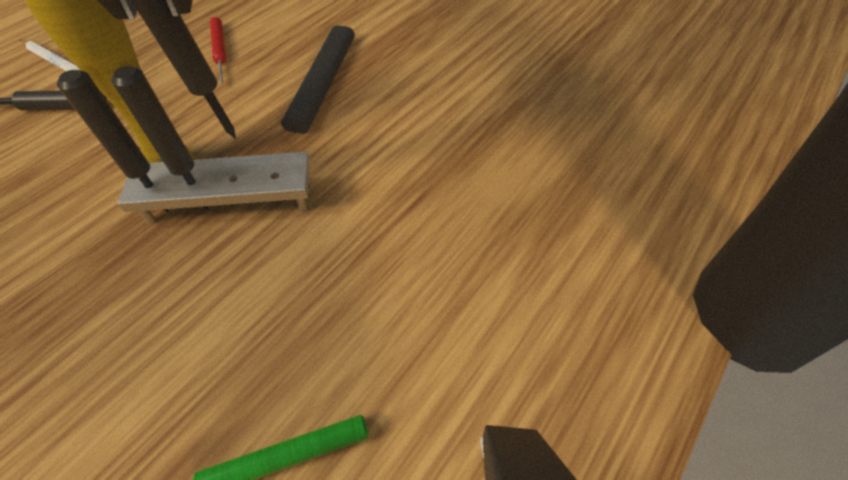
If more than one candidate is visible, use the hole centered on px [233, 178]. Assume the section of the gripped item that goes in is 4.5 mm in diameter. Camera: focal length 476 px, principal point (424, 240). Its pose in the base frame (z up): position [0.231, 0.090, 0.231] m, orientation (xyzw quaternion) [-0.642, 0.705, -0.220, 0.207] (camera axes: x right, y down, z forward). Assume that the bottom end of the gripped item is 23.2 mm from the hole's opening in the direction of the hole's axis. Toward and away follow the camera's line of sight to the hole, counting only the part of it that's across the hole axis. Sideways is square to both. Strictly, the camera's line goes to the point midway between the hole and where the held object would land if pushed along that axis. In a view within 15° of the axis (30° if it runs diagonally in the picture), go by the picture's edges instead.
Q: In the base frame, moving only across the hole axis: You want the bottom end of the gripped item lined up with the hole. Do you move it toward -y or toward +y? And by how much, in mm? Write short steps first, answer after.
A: Move to the right ≈ -9.5 mm, along [0.41, -0.91, 0.00]
Move away from the viewer ≈ -0.9 mm, along [0.91, 0.41, 0.00]
y: -9.5 × -0.91 + -0.9 × 0.41 = 8.3 mm
Answer: 8.3 mm +y
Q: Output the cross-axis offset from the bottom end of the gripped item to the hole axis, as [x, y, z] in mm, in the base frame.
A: [-4.8, 8.2, 0.0]
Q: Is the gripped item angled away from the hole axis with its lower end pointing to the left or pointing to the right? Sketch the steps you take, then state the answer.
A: Lower end at (235, 138)
50 mm back along its center line: (185, 55)
If it were straight, that would be at (195, 47)
The difference has a component of 12.4 px to the left
At about 2.57 px/mm, that's 12.4 / 2.57 = 4.8 mm
Its upper end leans asin(4.8 / 50) = 6° that way, so its lower end points to the right
Answer: Right
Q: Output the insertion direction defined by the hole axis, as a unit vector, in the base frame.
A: [0.00, 0.00, -1.00]
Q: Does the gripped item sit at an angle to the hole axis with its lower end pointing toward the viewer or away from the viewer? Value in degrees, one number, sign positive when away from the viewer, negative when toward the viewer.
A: 3
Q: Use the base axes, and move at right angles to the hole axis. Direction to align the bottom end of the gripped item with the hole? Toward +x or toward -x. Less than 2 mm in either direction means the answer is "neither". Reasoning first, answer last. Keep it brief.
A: Move to the right ≈ -9.5 mm, along [0.41, -0.91, 0.00]
Move away from the viewer ≈ -0.9 mm, along [0.91, 0.41, 0.00]
x: -9.5 × 0.41 + -0.9 × 0.91 = -4.7 mm
Answer: -x
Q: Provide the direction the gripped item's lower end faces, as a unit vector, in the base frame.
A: [0.09, -0.06, -0.99]
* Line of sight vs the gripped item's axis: 48°
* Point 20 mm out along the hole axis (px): (219, 151)
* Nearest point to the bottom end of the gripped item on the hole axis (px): (217, 146)
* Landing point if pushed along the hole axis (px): (250, 171)
